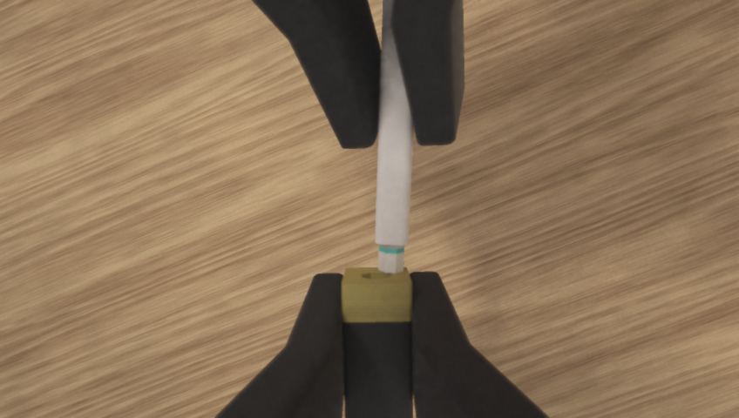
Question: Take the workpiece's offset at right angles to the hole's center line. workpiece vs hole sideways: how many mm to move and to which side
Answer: 3.3 mm, left

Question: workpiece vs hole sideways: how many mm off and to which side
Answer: 3.3 mm, right

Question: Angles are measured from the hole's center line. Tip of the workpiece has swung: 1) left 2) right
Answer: 1

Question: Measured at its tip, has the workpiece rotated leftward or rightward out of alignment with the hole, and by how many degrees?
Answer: Leftward, 3°

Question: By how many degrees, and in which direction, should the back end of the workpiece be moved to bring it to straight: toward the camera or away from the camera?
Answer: 5°, away from the camera

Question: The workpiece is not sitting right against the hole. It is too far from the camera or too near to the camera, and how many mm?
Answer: Too far from the camera, by 3.3 mm.
